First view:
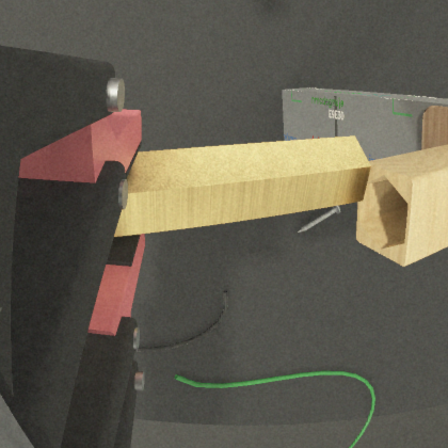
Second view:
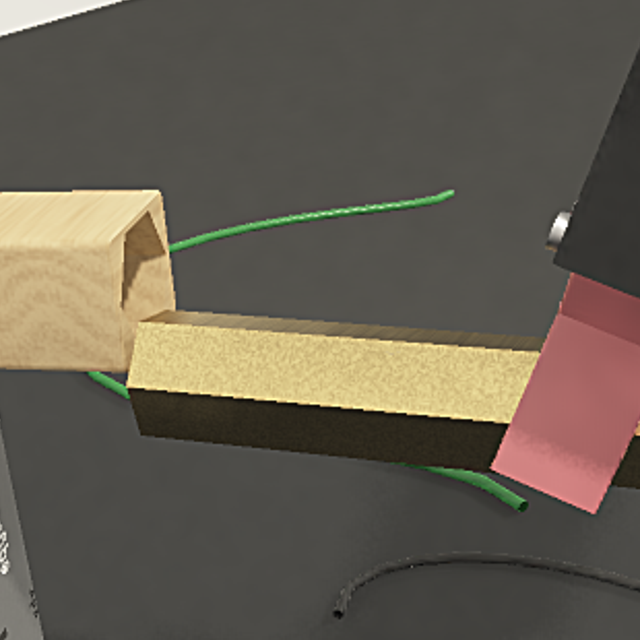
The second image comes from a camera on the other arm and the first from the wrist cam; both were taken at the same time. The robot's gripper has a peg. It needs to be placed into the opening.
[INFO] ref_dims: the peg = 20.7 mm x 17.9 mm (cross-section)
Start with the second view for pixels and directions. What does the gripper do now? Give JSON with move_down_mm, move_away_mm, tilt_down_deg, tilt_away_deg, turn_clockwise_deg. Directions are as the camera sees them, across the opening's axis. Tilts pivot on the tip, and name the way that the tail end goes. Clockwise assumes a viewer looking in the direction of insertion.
{"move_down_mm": -14.4, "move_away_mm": 5.3, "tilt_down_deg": -3, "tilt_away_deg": 2, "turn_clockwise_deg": -13}
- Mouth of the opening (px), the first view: [382, 213]
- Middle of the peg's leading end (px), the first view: [348, 169]
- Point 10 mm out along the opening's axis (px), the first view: [354, 221]
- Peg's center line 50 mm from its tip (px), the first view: [174, 189]
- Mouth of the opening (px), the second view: [144, 280]
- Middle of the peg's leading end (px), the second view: [153, 372]
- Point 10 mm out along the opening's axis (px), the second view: [204, 280]
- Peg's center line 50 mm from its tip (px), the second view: [469, 400]
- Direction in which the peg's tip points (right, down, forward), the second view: [-0.93, -0.13, 0.35]
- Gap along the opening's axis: 3.6 mm
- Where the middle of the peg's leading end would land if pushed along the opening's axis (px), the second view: [131, 371]
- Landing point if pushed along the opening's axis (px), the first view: [357, 167]
